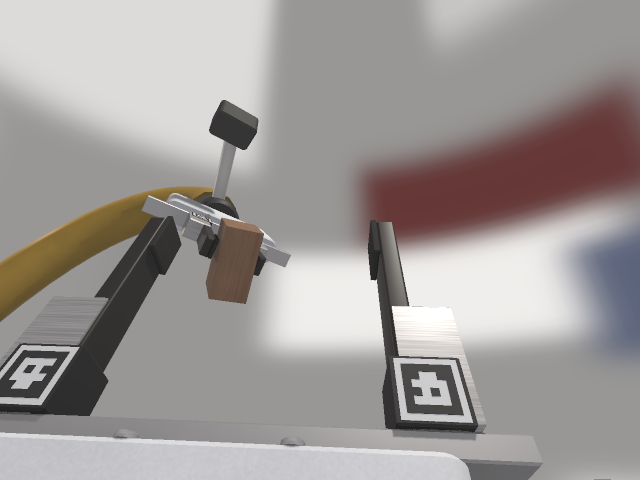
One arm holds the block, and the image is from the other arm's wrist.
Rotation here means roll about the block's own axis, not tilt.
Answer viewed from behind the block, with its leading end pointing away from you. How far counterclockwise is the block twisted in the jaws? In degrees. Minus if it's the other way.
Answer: -11
